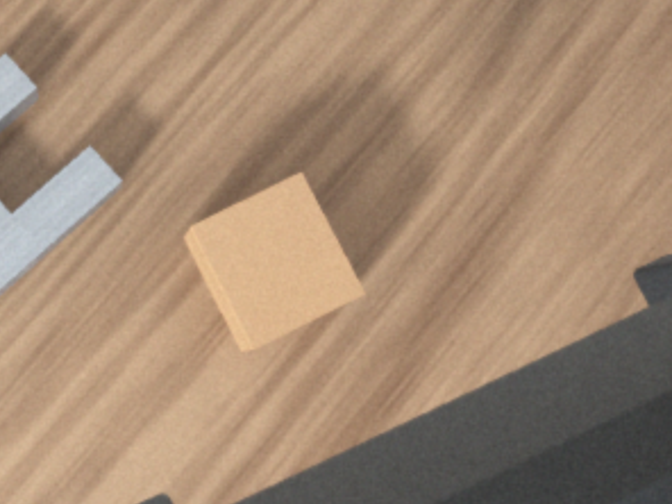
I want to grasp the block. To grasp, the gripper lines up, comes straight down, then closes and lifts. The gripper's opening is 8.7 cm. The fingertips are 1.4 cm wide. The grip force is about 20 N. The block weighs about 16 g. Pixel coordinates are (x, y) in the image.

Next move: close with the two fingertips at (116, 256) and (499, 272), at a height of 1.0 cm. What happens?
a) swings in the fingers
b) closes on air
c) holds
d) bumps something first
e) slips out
c
